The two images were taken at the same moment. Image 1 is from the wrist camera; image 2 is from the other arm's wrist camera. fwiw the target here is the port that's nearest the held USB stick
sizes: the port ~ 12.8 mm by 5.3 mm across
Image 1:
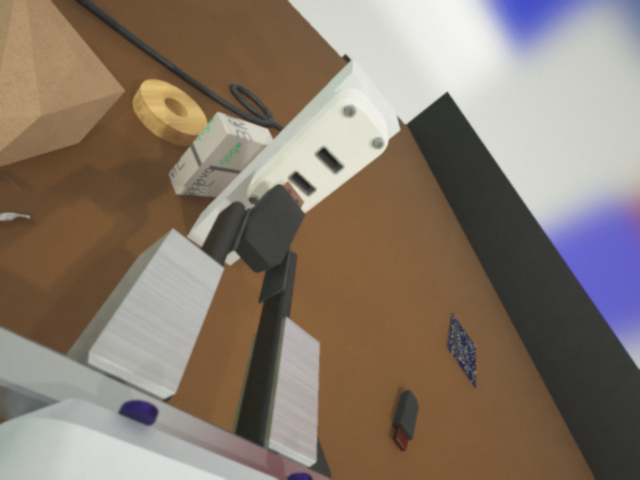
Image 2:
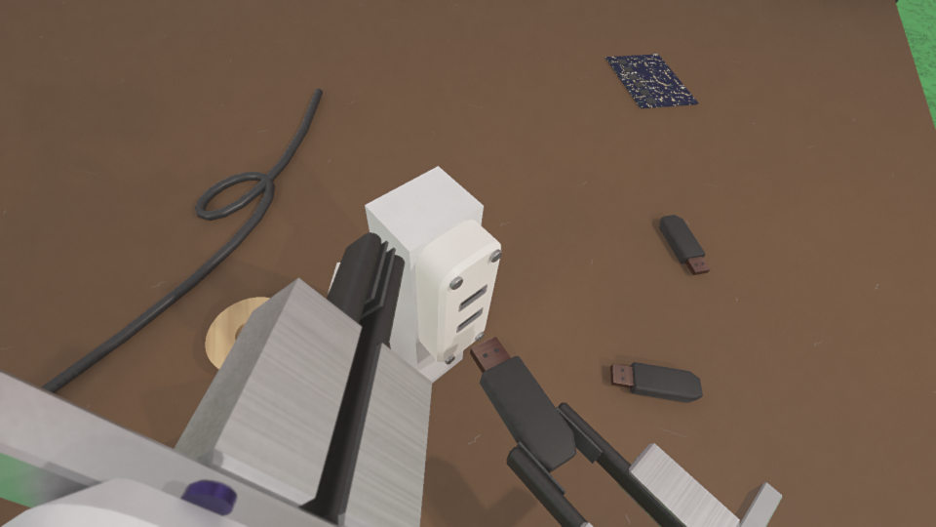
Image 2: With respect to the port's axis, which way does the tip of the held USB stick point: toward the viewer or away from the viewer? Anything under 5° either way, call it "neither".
Away
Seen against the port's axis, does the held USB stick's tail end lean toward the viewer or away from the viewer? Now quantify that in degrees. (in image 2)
8° toward
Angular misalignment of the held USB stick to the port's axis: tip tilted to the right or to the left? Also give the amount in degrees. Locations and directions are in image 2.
9° right
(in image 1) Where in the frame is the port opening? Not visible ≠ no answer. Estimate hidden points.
(302, 183)
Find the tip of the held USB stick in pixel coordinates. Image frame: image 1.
(292, 193)
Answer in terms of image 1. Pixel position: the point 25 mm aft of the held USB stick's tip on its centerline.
(276, 218)
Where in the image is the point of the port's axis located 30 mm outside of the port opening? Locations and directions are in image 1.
(292, 222)
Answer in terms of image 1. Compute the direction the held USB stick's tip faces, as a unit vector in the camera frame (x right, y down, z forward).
[0.16, -0.49, 0.86]
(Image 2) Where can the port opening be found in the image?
(469, 320)
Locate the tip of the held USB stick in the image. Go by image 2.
(482, 344)
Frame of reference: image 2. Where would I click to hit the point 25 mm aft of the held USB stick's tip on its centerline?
(517, 397)
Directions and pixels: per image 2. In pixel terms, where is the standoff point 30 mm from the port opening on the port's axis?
(521, 373)
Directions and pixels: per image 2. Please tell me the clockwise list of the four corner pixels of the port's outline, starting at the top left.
(458, 325), (481, 308), (480, 314), (457, 331)
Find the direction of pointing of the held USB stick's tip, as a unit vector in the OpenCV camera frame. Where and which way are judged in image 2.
[-0.50, -0.68, 0.53]
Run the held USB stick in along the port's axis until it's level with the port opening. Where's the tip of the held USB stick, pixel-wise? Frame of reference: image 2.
(464, 325)
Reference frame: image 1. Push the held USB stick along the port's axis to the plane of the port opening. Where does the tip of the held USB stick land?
(296, 181)
